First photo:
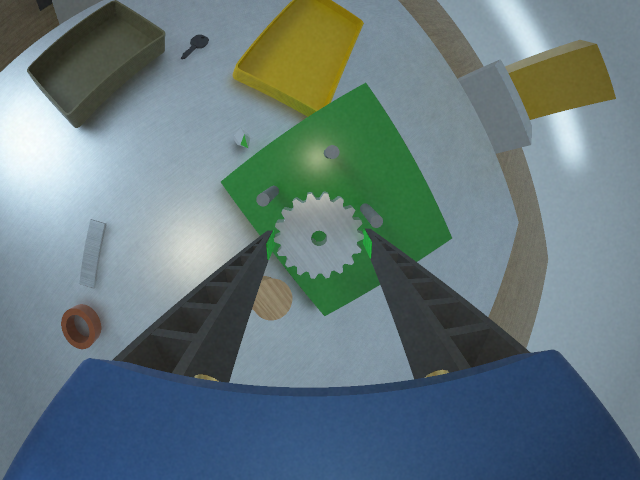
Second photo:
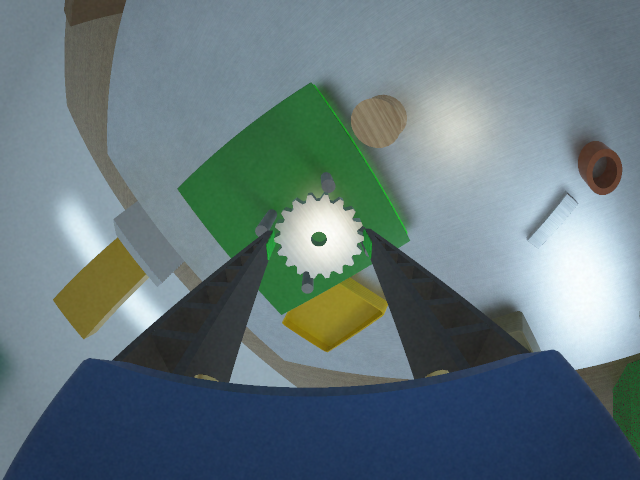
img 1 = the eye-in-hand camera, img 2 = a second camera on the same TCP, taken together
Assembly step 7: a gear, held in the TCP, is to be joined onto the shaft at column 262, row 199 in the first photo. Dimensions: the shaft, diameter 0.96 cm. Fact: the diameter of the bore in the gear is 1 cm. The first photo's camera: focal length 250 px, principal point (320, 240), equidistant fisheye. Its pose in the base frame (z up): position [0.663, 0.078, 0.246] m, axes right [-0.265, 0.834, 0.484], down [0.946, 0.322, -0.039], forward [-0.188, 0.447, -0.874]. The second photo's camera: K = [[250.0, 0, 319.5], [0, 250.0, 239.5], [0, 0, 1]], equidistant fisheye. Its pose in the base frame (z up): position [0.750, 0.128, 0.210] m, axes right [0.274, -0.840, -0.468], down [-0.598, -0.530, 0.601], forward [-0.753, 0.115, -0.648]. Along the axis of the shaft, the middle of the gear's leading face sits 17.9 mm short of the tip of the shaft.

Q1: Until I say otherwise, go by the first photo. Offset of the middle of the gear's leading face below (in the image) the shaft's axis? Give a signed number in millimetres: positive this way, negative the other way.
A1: 20

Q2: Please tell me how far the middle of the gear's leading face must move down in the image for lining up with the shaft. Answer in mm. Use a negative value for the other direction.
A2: -20

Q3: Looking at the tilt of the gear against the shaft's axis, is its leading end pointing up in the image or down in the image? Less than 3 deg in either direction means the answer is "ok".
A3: ok

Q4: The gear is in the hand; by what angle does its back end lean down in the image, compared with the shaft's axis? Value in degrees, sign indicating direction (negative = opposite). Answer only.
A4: 0.0

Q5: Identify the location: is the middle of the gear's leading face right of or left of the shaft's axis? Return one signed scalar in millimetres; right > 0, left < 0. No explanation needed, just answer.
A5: 39

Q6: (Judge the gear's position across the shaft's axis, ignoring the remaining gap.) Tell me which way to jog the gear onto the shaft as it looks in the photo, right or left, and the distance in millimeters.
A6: Left, 39 millimeters
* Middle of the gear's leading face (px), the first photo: (318, 234)
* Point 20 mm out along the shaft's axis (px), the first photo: (256, 205)
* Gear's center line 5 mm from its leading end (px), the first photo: (318, 236)
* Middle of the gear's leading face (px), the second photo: (319, 234)
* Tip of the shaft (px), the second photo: (371, 251)
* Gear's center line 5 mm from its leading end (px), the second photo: (319, 237)
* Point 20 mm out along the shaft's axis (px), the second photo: (376, 263)
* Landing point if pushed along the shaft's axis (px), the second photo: (319, 225)
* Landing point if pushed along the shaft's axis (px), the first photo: (318, 226)
